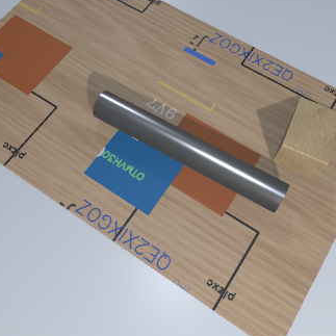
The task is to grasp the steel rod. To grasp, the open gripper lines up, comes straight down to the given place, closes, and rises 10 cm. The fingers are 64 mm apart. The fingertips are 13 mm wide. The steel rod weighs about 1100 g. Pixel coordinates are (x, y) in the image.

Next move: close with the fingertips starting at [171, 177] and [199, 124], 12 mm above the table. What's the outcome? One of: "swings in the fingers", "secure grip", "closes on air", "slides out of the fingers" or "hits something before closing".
secure grip
